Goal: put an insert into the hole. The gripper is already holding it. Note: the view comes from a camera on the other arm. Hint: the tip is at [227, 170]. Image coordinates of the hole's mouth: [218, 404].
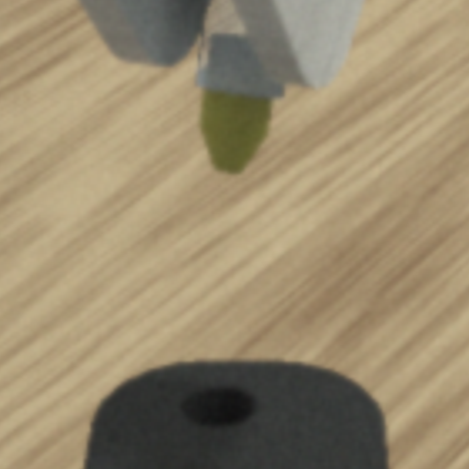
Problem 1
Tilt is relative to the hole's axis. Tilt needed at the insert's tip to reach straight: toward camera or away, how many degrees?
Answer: Away, 13°

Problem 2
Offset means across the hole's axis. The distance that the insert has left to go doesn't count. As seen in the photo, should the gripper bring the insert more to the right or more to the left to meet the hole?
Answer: It should bring it more to the left.

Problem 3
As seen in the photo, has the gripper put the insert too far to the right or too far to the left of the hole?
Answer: It has put it too far to the right.

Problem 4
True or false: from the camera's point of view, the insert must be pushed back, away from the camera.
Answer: False

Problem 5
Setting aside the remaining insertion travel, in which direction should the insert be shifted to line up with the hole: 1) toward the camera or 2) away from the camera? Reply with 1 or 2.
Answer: 1

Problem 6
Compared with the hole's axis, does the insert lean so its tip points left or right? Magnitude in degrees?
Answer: 9 degrees left

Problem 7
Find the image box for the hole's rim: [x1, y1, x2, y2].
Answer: [180, 385, 255, 424]

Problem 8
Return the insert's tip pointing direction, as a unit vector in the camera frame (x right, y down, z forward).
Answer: [-0.15, 0.92, 0.36]

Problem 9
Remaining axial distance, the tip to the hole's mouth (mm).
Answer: 17 mm

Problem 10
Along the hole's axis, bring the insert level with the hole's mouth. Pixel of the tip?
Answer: [231, 380]
